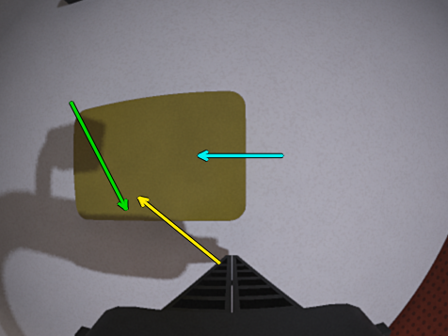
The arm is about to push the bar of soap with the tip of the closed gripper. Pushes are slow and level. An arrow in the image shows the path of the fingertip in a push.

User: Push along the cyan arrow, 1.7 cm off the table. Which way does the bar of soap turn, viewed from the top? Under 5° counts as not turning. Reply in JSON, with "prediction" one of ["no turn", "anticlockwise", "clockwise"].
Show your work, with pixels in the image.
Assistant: The push goes from (281, 155) to (199, 155).
In the image, it goes mostly left.
The center of mass is at (155, 159).
The push's line passes through the center of mass.
Pushing left, through the center of mass, slides it with almost no turn.
Answer: {"prediction": "no turn"}
